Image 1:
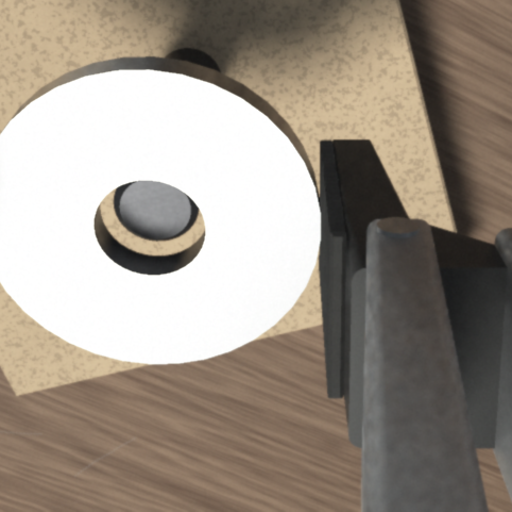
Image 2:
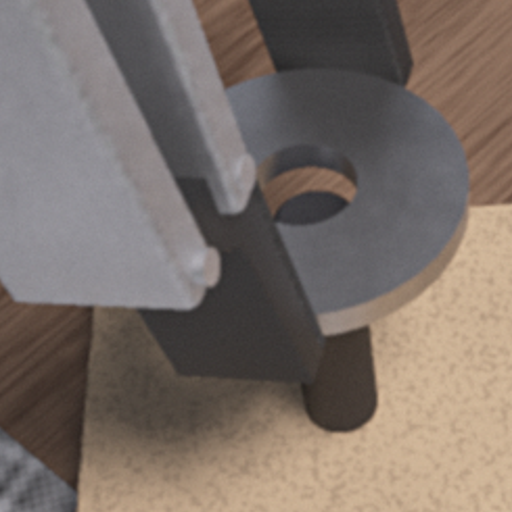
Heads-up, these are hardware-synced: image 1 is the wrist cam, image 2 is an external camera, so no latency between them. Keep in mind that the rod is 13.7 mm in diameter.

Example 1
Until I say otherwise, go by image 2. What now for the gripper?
It's lined up and straight, so push it straight on.
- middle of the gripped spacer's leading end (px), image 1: (154, 209)
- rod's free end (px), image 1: (155, 209)
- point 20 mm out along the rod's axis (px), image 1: (135, 284)
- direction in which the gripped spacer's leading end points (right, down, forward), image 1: [0.00, -0.44, 0.90]
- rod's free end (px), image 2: (313, 217)
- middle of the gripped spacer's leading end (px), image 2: (306, 207)
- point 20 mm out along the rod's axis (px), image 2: (300, 130)
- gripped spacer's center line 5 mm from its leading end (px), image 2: (303, 186)
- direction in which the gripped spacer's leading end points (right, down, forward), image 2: [0.08, 0.65, 0.76]
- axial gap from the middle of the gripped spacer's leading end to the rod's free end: 1.9 mm
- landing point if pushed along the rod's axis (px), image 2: (308, 215)
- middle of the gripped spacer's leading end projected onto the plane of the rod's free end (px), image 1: (156, 203)
